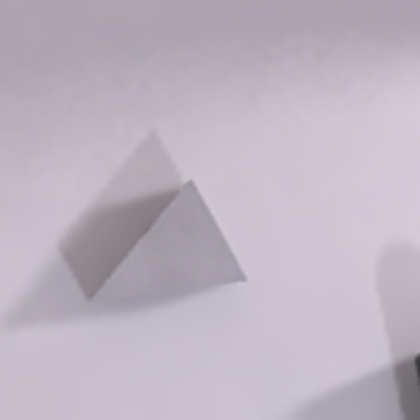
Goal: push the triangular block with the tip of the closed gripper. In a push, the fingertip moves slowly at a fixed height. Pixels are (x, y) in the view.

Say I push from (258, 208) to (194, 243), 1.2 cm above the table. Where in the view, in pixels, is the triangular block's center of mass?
(173, 254)

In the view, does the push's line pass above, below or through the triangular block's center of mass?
Through it

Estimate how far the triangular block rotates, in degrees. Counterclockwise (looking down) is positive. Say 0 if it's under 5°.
0
